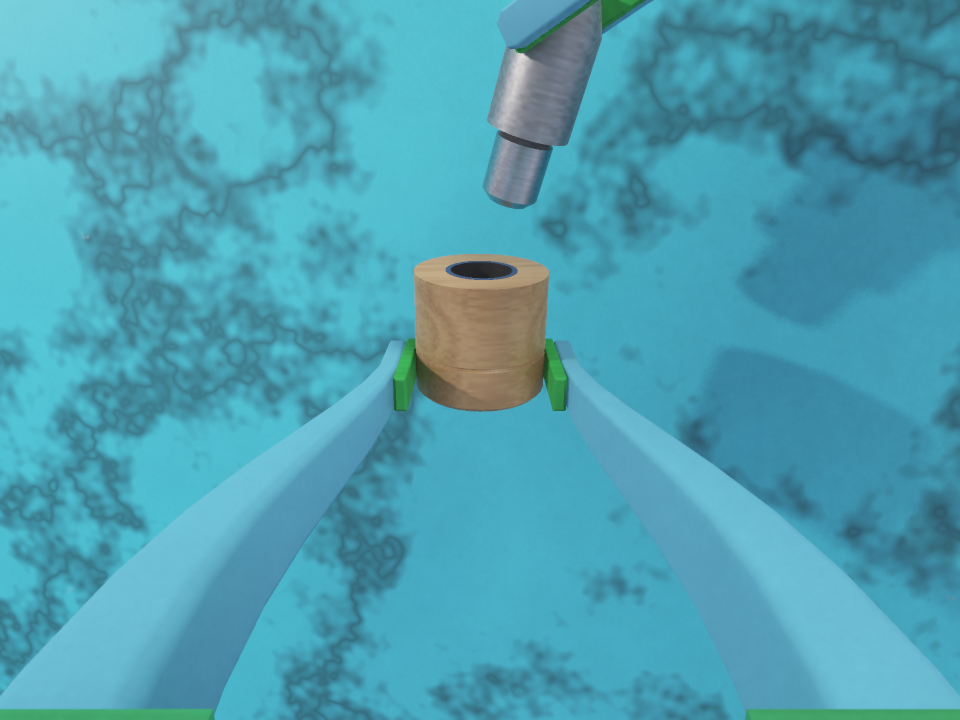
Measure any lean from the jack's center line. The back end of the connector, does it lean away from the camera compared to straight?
No
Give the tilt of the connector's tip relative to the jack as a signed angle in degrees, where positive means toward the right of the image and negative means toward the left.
-14°
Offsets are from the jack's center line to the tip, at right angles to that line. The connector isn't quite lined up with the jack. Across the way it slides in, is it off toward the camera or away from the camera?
away
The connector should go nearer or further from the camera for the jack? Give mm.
Nearer, 11.6 mm.
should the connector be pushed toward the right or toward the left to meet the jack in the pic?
toward the left
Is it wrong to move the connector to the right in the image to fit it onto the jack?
Yes
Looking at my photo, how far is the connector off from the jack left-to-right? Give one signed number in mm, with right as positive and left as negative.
+4.7 mm
